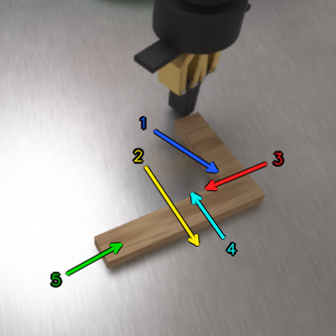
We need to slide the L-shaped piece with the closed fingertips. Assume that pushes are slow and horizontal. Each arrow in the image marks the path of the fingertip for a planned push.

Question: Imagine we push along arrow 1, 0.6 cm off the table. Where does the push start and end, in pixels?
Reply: From (155, 131) to (216, 171)

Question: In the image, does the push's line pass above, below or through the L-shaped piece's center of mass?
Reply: Above it

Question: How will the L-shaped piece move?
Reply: It slides, and turns clockwise by about 15° (seen from above).
